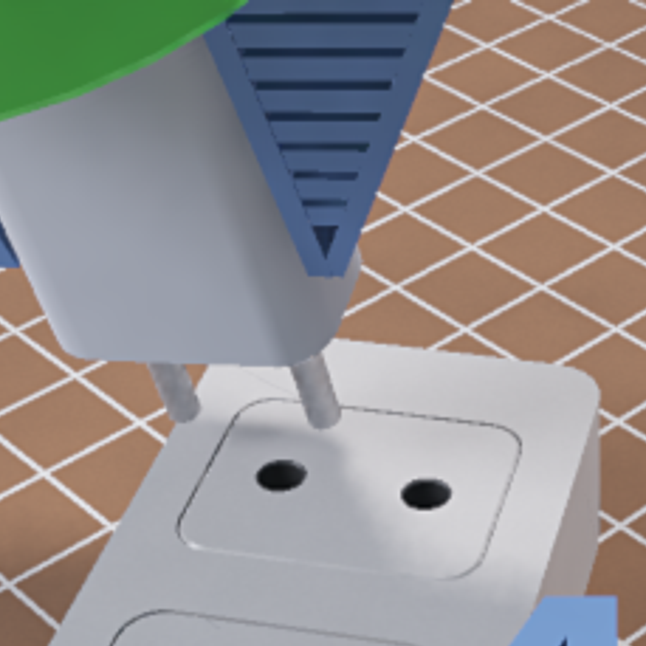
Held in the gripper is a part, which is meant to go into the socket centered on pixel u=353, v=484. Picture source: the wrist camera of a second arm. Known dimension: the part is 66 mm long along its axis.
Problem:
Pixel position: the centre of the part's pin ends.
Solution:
(255,416)
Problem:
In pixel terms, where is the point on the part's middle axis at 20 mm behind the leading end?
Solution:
(210,297)
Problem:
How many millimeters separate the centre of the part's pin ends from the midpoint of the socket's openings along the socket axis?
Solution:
4.9 mm
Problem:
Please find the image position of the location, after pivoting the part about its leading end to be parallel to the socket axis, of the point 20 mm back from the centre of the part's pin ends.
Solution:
(234,282)
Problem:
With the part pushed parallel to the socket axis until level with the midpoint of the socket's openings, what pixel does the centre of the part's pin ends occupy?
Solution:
(260,447)
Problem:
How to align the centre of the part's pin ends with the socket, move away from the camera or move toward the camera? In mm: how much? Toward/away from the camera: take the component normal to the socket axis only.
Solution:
9.9 mm toward
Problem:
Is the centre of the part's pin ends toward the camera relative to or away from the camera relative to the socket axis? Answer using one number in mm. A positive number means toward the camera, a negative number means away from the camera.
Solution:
-9.9
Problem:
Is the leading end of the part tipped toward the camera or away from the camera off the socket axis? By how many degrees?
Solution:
6.2° away
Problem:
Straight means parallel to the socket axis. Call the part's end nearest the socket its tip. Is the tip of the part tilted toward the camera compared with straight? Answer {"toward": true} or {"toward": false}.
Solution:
{"toward": false}
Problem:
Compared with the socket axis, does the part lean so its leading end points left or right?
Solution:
right
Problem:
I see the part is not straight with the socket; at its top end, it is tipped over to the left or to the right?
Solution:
It is tipped to the left.
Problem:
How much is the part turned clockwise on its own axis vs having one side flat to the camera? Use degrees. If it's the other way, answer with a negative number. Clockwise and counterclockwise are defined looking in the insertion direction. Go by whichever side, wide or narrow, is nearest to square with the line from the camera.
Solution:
31.3
